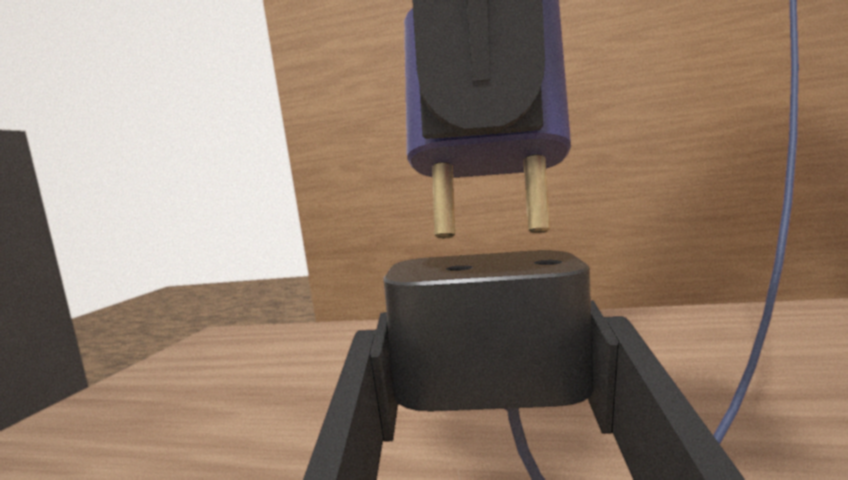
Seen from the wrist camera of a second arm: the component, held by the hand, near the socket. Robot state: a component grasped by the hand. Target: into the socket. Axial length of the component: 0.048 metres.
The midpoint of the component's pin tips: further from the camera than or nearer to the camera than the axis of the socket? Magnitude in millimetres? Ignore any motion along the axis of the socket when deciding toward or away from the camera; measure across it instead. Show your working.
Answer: Tip at (491, 234), socket at (503, 265)
Gap along the axis ≈ 7.4 mm
Pushed straight in, it lands at (493, 270)
Its miss has a component of 4.8 px nearer to the camera
Scale that way ≈ 0.95 px/mm
Offset = 4.8 / 0.95 = 5.1 mm
=> nearer, 5.1 mm
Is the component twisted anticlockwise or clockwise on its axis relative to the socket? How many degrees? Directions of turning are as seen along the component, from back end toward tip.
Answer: clockwise, 5 degrees
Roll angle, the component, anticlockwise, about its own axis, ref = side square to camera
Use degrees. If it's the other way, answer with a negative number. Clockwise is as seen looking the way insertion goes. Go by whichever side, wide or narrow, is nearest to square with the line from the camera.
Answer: -1
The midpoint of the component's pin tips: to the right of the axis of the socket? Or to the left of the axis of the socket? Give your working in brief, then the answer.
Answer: Tip at (491, 234), socket at (503, 265)
Gap along the axis ≈ 7.4 mm
Pushed straight in, it lands at (493, 270)
Its miss has a component of 10.1 px to the left
Scale that way ≈ 4.81 px/mm
Offset = 10.1 / 4.81 = 2.1 mm
=> left
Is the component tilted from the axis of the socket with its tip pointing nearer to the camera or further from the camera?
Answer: nearer
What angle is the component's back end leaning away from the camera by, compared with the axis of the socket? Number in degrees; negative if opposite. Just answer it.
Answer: 18
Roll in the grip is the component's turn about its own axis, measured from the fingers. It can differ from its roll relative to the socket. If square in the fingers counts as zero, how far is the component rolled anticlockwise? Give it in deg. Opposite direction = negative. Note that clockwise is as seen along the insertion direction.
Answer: -5
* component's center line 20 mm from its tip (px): (486, 141)
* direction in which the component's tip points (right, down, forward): [0.02, 0.98, -0.17]
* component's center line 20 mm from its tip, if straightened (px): (485, 134)
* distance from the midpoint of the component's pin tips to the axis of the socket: 5.4 mm
